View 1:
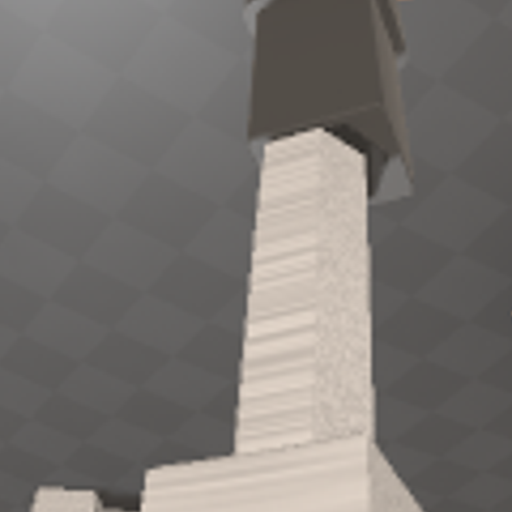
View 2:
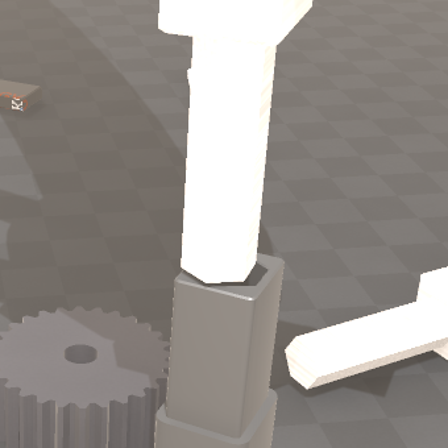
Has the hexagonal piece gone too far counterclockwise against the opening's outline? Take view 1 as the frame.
Yes
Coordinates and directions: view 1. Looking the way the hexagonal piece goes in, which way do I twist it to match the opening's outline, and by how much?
Clockwise, 3°
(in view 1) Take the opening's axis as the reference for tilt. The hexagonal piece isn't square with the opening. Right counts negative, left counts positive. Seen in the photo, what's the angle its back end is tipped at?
2°
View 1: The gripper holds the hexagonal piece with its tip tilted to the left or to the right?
The tip is tilted to the right.
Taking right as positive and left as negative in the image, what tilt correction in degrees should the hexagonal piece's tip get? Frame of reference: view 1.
-2°
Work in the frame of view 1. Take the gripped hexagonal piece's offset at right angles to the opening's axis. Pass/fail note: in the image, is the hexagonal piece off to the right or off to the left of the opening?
Off to the left
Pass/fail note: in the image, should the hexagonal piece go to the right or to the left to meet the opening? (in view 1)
To the right
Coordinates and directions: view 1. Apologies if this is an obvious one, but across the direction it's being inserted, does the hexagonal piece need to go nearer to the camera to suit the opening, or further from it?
further
